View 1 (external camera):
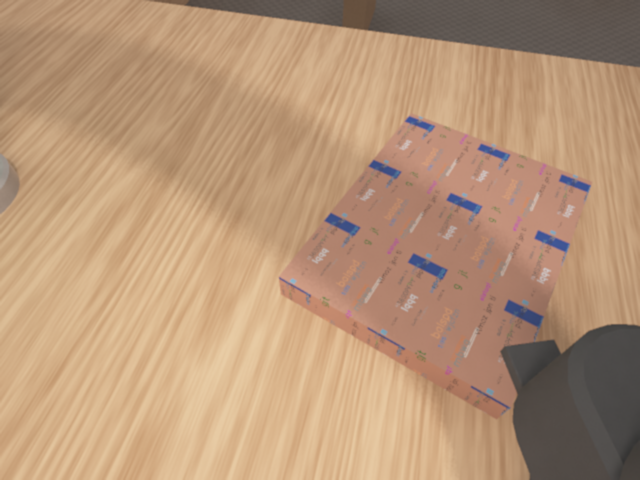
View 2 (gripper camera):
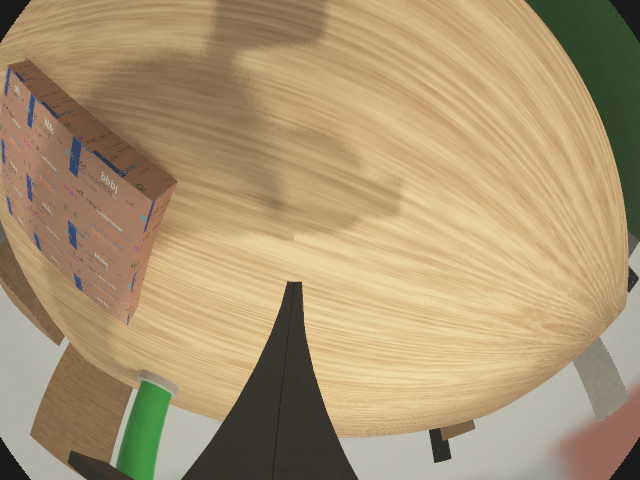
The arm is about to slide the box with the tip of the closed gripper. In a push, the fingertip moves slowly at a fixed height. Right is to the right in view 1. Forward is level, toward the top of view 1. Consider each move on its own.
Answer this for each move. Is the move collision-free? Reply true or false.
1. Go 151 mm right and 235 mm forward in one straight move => true
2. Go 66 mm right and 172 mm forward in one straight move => true
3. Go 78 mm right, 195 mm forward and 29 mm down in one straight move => false
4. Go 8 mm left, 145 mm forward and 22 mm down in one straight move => false
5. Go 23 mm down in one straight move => true
